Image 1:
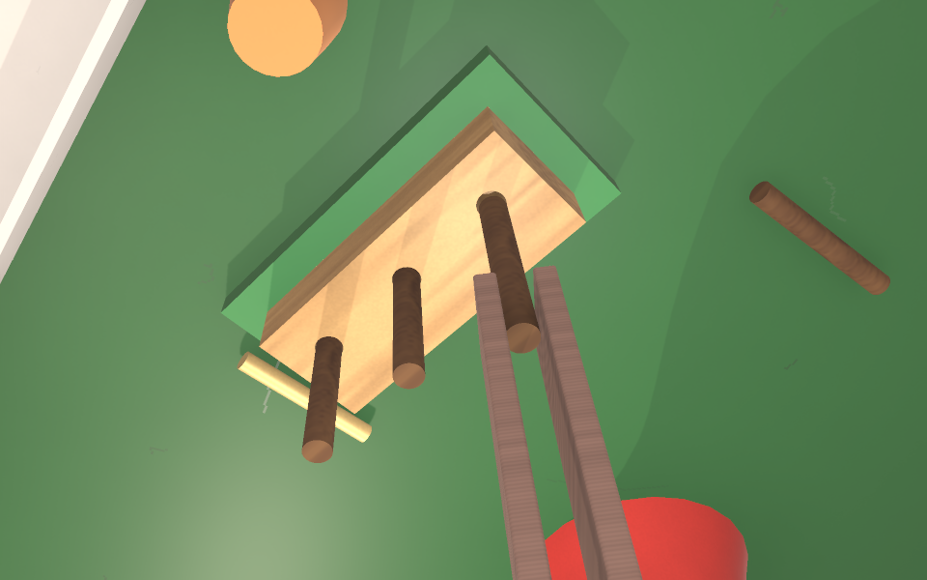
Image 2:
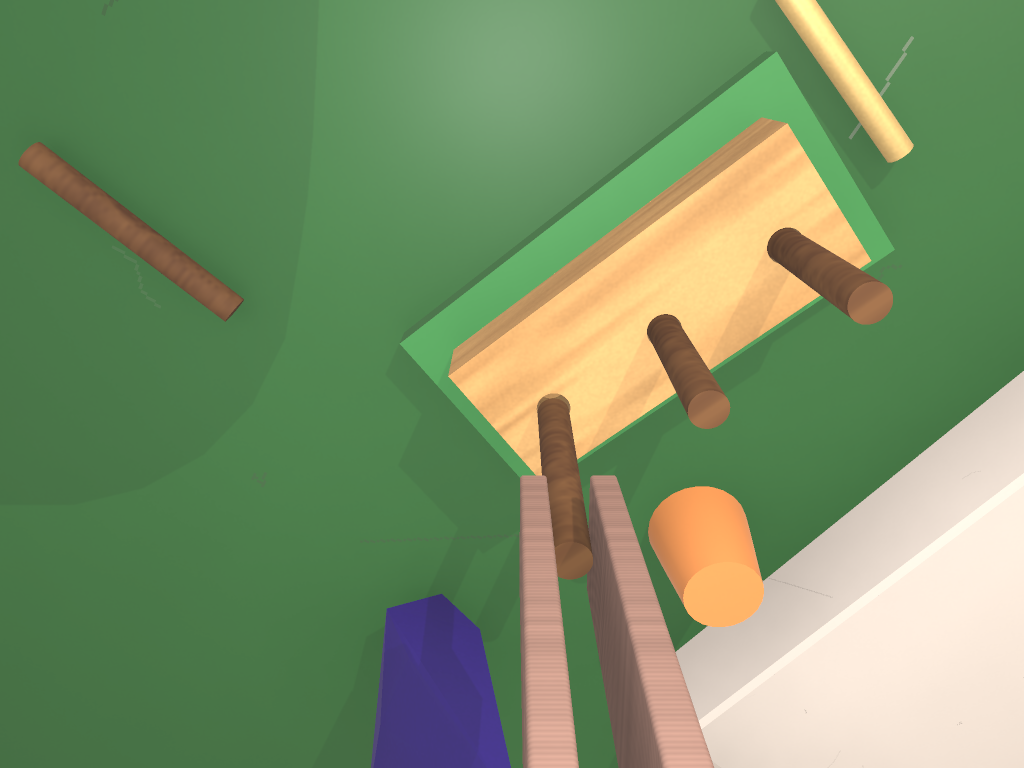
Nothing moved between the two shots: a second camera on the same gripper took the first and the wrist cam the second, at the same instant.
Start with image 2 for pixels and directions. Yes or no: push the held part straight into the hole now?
Yes. It's lined up and straight, so push it straight in.
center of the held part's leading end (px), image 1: (493, 209)
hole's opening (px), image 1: (491, 205)
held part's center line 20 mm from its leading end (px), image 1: (503, 255)
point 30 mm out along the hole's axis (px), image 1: (507, 276)
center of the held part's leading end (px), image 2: (553, 412)
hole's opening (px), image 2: (553, 408)
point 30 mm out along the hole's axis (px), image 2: (562, 487)
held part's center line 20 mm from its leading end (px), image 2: (559, 462)
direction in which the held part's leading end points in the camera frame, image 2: [0.00, -0.39, 0.92]
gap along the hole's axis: 2 mm
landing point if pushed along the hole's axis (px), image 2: (552, 408)
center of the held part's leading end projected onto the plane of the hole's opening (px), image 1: (492, 205)
